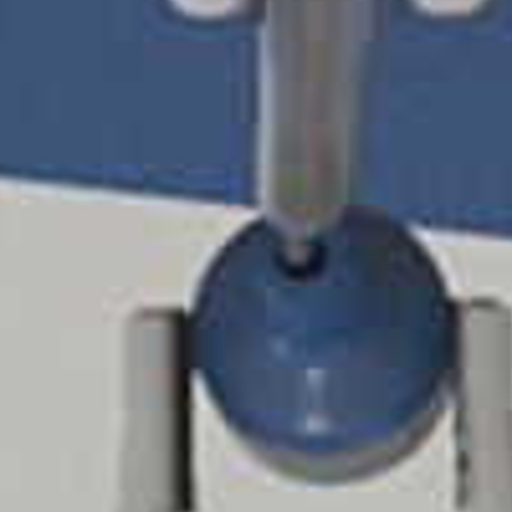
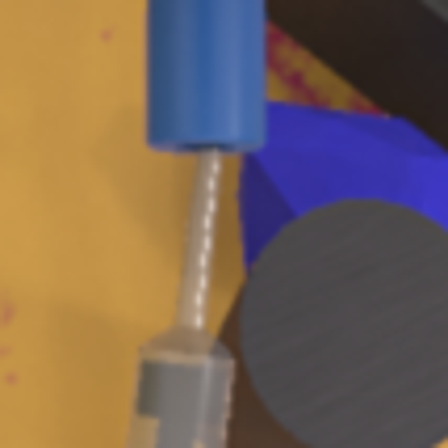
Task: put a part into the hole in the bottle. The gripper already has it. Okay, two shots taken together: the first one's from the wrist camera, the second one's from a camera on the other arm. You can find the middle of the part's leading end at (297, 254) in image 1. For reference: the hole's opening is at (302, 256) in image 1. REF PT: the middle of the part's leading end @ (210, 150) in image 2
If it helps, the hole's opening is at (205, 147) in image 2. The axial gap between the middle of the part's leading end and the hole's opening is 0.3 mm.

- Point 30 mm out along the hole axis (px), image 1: (279, 174)
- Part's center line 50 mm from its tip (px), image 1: (310, 102)
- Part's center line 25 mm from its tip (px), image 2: (183, 373)
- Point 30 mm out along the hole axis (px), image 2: (205, 416)
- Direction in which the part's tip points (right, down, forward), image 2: [0.12, -0.99, 0.04]
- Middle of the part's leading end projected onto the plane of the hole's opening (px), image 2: (210, 147)
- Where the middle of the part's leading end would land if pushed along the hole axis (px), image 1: (298, 255)

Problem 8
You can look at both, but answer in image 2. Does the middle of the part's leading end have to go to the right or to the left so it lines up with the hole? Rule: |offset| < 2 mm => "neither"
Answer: neither

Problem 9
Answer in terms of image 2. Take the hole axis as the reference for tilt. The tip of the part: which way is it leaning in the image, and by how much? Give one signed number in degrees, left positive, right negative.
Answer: -7°
